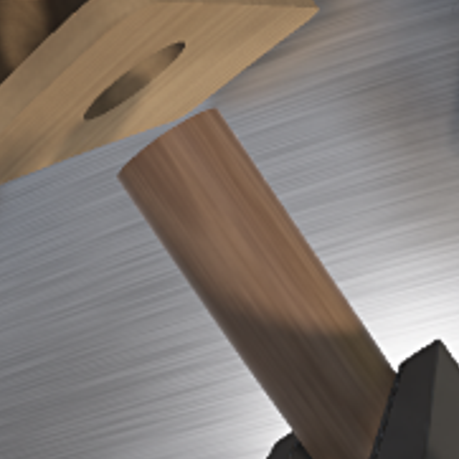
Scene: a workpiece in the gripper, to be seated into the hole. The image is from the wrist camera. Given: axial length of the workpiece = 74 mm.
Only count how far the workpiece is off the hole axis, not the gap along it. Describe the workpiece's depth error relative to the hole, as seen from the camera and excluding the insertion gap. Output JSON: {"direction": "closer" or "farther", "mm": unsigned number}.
{"direction": "closer", "mm": 4.1}
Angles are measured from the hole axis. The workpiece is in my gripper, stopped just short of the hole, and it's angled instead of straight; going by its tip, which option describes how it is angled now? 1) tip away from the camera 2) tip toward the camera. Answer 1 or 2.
1
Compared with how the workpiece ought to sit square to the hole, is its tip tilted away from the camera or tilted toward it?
Away from the camera
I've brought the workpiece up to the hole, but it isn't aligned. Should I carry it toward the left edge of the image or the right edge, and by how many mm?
The right edge, 1.6 mm
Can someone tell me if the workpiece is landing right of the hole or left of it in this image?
It's landing left of it.
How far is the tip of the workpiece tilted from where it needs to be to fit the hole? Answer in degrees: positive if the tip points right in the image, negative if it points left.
+3°
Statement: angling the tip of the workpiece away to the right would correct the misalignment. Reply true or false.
false
